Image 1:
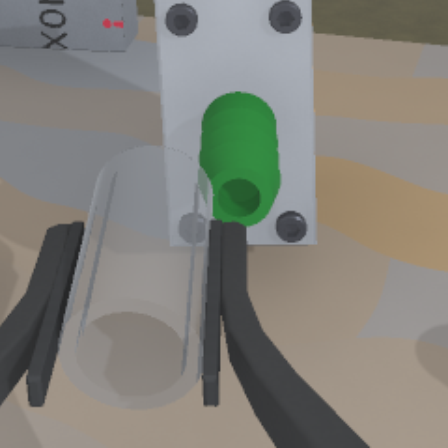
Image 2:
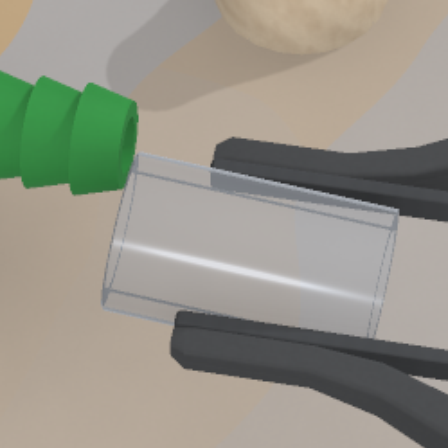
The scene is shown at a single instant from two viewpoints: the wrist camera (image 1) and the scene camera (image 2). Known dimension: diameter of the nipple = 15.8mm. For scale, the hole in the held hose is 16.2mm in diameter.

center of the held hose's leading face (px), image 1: [154, 193]
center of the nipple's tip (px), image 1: [239, 197]
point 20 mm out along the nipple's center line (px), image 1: [239, 268]
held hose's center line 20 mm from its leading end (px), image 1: [142, 277]
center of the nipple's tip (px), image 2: [128, 145]
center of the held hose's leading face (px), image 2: [120, 230]
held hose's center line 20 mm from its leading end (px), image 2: [269, 263]
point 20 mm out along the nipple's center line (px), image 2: [271, 165]
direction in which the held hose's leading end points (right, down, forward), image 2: [-0.98, -0.22, 0.01]
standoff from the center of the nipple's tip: 2.5 mm
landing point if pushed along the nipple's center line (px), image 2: [101, 227]
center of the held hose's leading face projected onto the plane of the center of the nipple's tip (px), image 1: [155, 186]

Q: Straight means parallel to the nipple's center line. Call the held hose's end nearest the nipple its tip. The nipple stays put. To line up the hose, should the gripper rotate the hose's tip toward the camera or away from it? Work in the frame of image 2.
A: Rotate the tip 5° away from the camera.

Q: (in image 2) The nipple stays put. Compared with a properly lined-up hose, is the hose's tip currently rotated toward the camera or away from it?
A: The tip is rotated 5° toward the camera.

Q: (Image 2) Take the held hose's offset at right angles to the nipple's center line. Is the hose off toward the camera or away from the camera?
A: toward the camera

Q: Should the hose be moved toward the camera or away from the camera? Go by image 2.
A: away from the camera
